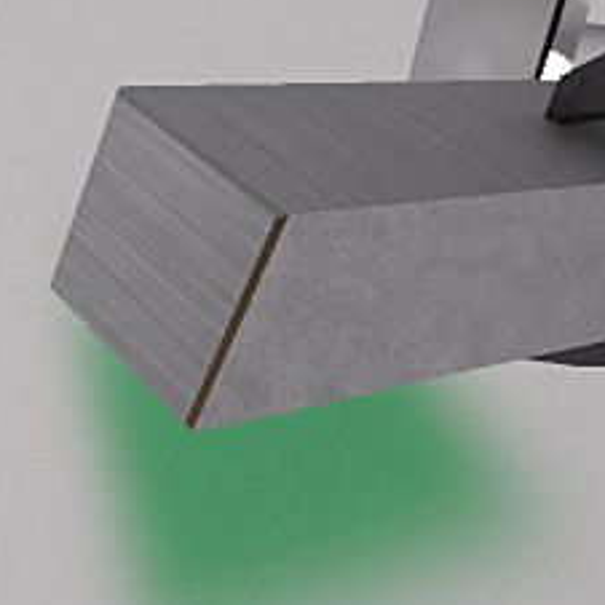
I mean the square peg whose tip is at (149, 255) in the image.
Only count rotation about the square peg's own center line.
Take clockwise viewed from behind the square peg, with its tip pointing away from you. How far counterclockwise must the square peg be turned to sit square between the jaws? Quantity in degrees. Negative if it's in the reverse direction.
-6.5
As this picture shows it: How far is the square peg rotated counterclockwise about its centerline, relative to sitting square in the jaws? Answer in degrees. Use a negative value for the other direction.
-6.5
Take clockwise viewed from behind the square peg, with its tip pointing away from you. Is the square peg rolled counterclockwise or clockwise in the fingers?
Counterclockwise
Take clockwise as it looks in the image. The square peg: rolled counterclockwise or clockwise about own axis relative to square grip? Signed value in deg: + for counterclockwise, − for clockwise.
-6.5
